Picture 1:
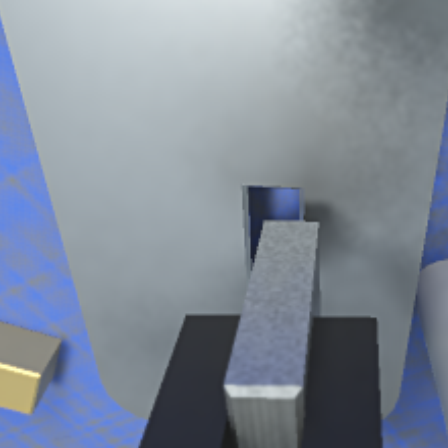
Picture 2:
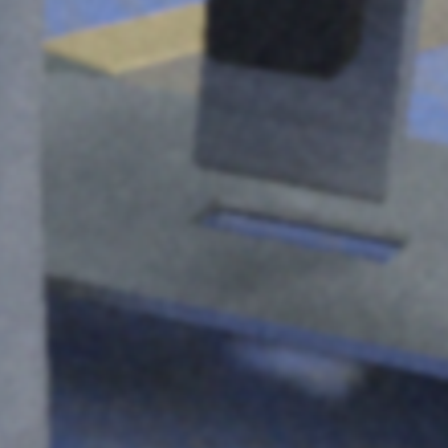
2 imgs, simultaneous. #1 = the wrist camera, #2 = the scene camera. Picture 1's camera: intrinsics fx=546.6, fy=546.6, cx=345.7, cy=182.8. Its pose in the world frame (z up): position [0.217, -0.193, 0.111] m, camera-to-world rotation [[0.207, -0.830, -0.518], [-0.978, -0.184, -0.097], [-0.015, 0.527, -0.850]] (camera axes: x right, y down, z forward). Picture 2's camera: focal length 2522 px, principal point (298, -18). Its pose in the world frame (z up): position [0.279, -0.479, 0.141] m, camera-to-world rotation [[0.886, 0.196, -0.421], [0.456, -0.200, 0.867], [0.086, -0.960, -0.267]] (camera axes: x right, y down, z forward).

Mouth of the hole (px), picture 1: (274, 243)
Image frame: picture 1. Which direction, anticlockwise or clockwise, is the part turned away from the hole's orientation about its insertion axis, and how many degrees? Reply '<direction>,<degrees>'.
anticlockwise,3
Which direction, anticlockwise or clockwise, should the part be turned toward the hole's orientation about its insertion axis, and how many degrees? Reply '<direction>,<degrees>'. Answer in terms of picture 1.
clockwise,3
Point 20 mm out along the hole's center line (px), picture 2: (315, 87)
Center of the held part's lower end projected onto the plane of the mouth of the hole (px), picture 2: (290, 241)
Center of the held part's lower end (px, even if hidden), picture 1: (294, 272)
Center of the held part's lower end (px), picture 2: (296, 176)
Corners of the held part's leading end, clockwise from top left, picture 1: (270, 222), (313, 222), (316, 317), (277, 316)
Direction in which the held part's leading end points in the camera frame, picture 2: [-0.10, 0.96, 0.27]
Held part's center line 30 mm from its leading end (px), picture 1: (276, 402)
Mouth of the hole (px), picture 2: (302, 228)
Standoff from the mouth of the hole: 9.2 mm
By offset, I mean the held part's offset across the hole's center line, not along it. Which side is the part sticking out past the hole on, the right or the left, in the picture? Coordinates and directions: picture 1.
right
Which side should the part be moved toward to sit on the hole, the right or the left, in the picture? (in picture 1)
left
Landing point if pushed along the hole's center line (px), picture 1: (298, 243)
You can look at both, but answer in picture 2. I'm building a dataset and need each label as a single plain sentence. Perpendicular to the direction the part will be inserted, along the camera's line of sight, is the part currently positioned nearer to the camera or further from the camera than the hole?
It is positioned nearer to the camera.
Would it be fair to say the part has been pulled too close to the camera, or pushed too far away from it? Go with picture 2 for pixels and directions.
pulled
